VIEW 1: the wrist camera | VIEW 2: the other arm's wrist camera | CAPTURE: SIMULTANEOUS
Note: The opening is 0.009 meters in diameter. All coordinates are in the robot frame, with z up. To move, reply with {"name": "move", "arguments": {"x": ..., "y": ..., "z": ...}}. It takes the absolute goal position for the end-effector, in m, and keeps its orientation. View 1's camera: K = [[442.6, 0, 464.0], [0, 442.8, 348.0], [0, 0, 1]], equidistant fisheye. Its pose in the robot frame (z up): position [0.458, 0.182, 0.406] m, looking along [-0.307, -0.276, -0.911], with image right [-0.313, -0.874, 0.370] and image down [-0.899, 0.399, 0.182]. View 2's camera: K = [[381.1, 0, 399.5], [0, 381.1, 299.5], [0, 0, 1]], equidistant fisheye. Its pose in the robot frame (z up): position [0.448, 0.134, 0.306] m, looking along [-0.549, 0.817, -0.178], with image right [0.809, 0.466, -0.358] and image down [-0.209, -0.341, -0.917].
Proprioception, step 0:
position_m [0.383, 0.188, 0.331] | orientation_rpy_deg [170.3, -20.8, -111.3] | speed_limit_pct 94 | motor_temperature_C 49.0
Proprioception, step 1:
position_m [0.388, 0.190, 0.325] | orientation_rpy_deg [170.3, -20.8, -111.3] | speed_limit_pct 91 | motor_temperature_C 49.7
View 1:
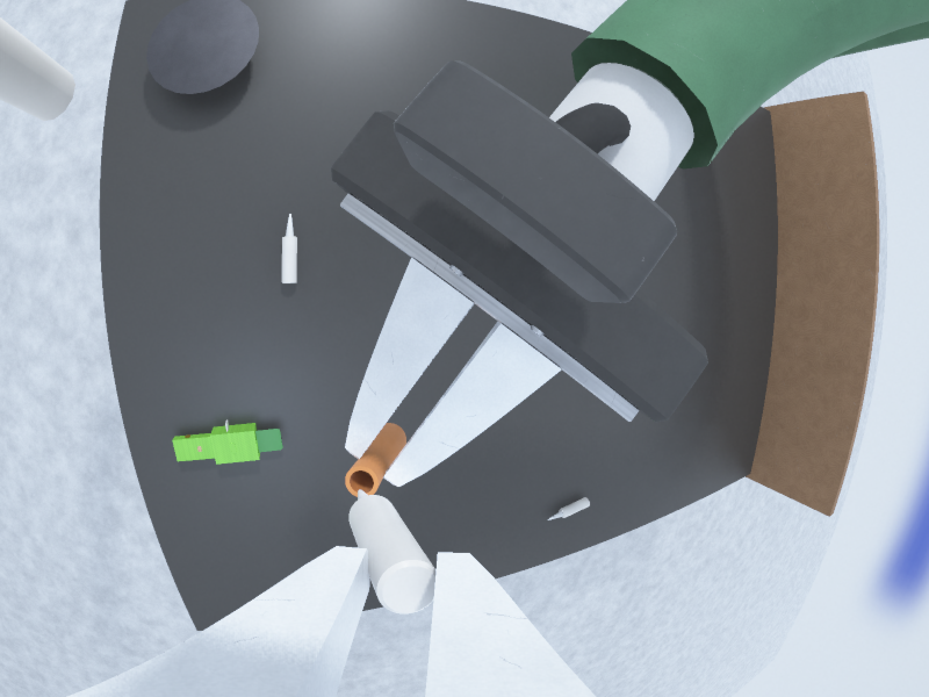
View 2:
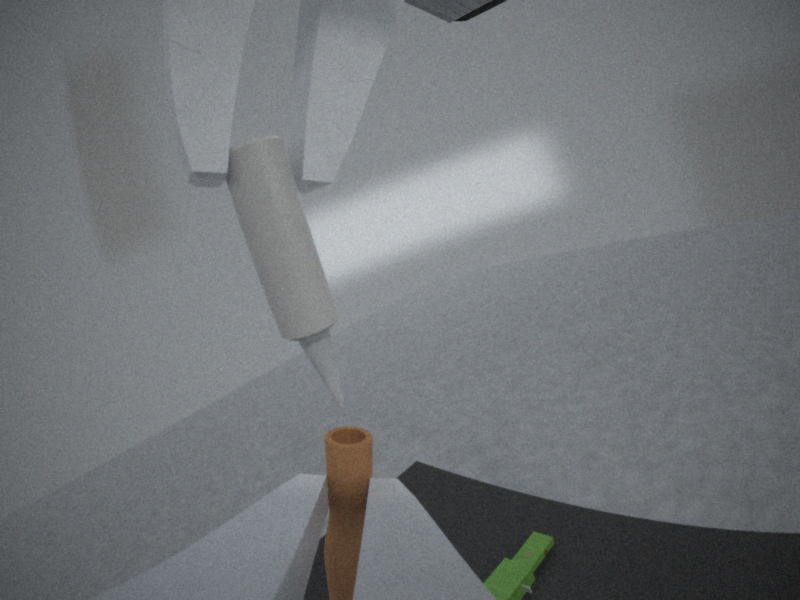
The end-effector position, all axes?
[0.388, 0.190, 0.325]

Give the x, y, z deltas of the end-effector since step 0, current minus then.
[0.005, 0.002, -0.006]

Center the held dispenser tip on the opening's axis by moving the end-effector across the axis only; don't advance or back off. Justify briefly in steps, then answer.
Now at [0.388, 0.190, 0.325]
Move by [0.001, 0.001, -0.001]
x: 0.388 + 0.001 = 0.389
y: 0.190 + 0.001 = 0.191
z: 0.325 - 0.001 = 0.324
=> {"name": "move", "arguments": {"x": 0.389, "y": 0.191, "z": 0.324}}

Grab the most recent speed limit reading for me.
91%
